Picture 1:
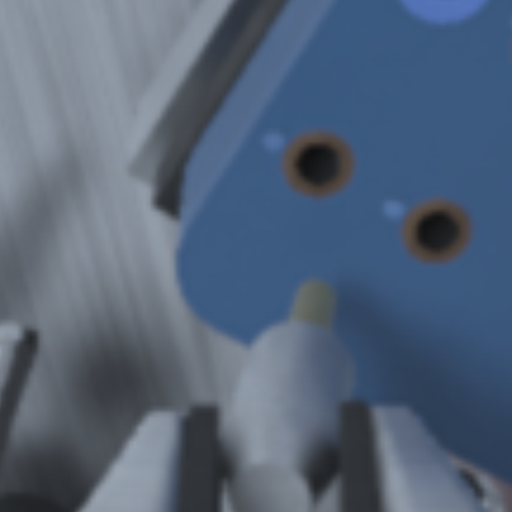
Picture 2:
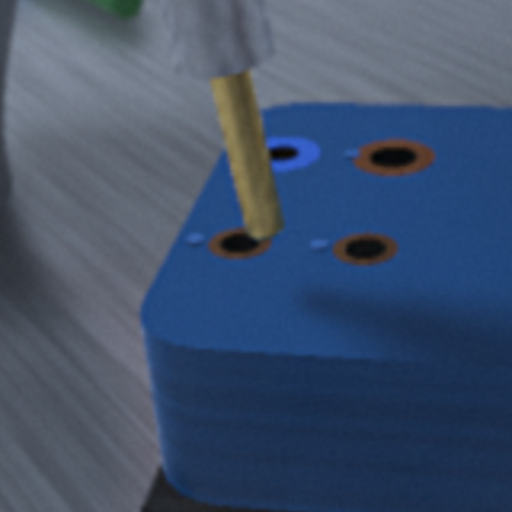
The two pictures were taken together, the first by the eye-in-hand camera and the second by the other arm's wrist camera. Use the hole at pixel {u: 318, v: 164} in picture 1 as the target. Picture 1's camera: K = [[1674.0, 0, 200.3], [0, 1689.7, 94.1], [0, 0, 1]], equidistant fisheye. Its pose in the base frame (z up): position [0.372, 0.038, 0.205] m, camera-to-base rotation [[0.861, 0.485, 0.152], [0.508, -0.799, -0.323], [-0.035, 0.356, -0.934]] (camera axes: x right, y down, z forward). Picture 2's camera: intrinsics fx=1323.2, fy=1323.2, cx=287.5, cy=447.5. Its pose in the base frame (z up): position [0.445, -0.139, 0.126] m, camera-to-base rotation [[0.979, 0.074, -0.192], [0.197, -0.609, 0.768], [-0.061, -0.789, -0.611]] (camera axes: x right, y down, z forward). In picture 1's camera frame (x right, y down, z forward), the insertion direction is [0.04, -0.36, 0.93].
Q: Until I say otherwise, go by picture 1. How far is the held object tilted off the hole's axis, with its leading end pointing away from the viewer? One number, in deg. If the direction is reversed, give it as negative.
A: 7
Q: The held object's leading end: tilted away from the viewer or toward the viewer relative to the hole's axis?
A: away
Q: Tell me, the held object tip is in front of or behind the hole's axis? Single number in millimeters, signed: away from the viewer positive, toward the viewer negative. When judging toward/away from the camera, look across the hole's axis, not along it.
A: 11.0
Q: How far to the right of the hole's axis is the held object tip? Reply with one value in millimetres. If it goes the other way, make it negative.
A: -1.0
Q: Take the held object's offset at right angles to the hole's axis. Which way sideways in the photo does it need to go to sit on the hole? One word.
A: right
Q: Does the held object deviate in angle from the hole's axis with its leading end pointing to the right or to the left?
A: right
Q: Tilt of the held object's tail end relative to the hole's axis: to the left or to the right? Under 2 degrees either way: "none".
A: left
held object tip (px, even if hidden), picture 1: (316, 297)
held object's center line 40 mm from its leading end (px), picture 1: (271, 489)
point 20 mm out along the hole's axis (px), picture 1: (325, 256)
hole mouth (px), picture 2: (240, 243)
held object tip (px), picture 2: (267, 233)
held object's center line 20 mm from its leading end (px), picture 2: (221, 39)
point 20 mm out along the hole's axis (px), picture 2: (223, 68)
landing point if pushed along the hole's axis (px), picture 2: (271, 290)
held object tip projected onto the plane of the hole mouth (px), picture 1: (314, 266)
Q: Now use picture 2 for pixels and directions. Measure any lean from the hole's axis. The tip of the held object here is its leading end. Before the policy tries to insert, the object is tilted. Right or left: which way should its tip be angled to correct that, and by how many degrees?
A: Left, 8 degrees
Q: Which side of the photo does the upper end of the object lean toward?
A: The left.
